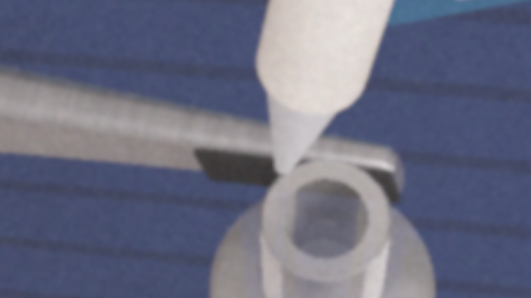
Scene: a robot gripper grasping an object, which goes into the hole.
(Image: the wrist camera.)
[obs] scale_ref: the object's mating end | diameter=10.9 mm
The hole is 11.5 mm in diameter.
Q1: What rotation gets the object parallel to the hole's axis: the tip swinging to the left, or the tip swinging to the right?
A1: right
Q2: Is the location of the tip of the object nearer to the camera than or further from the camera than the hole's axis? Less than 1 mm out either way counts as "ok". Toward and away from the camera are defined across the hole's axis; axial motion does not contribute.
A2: further
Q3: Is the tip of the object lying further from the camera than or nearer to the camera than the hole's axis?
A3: further
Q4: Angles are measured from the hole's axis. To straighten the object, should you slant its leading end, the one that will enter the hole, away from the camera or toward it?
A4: away
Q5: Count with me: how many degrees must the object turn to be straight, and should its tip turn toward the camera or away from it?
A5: 6.8 degrees, away from the camera.
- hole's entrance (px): (325, 218)
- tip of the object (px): (283, 166)
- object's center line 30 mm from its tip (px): (320, 37)
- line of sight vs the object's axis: 31.0°
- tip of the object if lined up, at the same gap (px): (326, 201)
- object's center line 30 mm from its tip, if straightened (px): (282, 62)
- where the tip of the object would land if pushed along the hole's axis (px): (283, 184)
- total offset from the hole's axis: 7.5 mm
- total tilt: 10.8°
